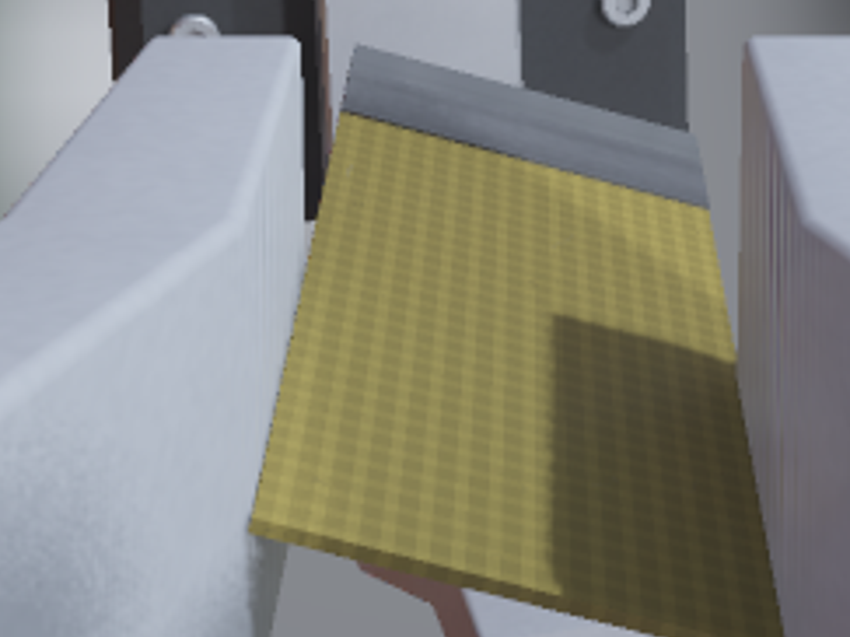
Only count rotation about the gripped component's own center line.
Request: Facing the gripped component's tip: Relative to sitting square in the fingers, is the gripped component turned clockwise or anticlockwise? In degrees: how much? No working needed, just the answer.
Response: 16° anticlockwise
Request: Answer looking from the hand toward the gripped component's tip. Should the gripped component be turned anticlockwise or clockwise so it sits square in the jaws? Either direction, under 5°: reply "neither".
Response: Anticlockwise
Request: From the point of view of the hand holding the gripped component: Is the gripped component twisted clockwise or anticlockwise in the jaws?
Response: Clockwise
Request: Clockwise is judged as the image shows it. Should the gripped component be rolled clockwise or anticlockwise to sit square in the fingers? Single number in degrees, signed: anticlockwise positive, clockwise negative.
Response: +16
